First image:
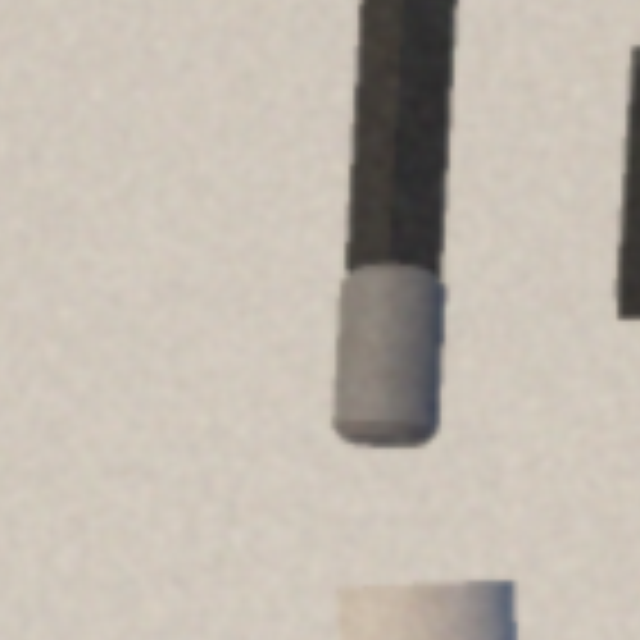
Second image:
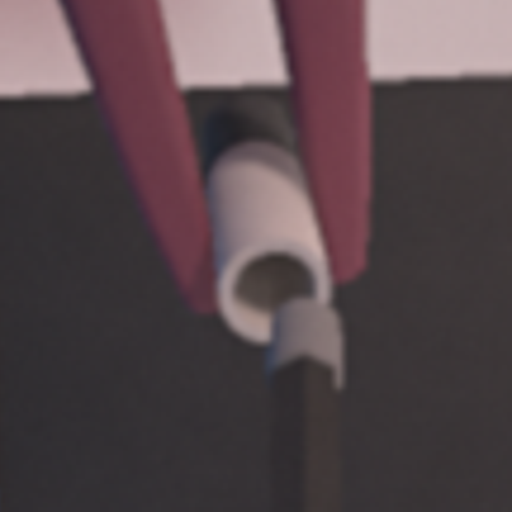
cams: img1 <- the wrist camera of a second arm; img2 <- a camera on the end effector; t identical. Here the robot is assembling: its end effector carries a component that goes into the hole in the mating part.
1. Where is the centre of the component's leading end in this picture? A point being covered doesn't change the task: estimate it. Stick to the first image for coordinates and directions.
(384, 441)
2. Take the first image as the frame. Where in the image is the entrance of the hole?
(425, 583)
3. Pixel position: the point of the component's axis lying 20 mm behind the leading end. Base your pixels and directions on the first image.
(397, 212)
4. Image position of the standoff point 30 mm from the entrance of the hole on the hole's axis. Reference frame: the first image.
(410, 234)
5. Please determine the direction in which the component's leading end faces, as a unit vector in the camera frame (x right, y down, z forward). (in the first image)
[-0.06, 1.00, -0.03]
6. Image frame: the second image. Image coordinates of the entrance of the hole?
(275, 291)
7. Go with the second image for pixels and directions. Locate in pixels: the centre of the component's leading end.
(304, 325)
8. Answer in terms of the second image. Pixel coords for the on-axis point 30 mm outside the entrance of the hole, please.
(294, 390)
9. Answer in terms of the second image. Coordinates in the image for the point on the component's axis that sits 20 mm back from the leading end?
(305, 408)
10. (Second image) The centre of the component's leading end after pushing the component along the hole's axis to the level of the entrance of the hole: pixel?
(296, 287)
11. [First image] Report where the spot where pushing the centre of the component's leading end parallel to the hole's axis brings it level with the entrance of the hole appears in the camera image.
(390, 585)
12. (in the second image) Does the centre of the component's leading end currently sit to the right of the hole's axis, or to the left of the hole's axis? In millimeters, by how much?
3.0 mm right
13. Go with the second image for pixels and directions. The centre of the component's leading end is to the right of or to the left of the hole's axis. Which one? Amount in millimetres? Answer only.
3.0 mm right
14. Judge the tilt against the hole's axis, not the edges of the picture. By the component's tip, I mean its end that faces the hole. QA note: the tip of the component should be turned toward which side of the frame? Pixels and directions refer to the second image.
Left
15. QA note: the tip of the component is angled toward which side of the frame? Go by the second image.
Right
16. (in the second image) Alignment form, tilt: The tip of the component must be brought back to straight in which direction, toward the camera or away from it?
The tip must be brought back 4° away from the camera.
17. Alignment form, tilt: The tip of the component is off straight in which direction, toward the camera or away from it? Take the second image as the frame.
The tip is off straight by 4° toward the camera.
